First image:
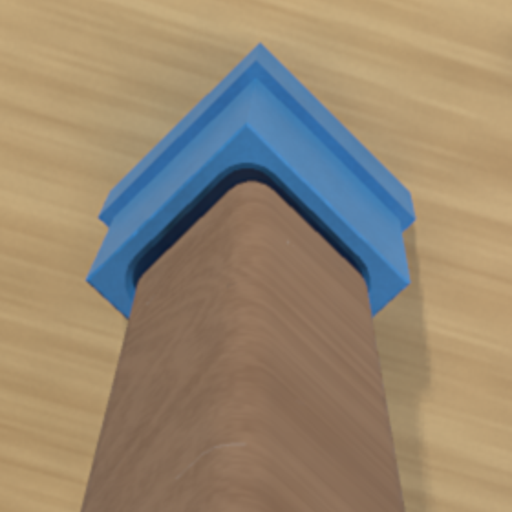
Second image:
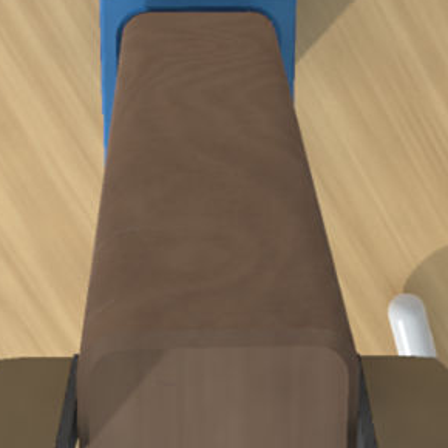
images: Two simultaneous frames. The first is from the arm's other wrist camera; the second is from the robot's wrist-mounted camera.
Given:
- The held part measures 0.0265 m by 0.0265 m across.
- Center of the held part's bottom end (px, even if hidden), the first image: (252, 291)
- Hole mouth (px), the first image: (247, 282)
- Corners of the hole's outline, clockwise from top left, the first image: (118, 281), (246, 156), (376, 283), (248, 402)
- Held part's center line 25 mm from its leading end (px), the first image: (249, 353)
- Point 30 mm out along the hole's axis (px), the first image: (237, 353)
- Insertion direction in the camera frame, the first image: [0.01, -0.30, 0.95]
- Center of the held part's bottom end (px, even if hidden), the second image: (199, 83)
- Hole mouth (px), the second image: (199, 84)
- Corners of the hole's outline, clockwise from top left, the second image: (121, 12), (276, 11), (273, 154), (123, 156)
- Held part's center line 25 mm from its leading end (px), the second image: (201, 132)
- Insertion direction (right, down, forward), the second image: [-0.07, -0.29, 0.95]
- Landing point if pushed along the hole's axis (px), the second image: (198, 79)
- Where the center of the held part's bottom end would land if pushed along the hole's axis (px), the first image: (252, 287)

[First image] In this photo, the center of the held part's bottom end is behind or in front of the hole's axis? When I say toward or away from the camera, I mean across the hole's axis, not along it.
Behind

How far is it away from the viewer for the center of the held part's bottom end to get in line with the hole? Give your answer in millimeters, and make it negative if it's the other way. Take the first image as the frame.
-1

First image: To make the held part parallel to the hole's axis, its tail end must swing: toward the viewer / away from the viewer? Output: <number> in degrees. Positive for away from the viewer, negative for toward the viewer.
-1

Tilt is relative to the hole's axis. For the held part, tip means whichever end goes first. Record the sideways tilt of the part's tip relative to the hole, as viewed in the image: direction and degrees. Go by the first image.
Left, 2°

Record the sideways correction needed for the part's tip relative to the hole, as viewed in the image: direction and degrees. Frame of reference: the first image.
Right, 2°

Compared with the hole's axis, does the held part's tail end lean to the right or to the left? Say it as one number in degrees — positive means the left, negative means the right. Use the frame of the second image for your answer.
0
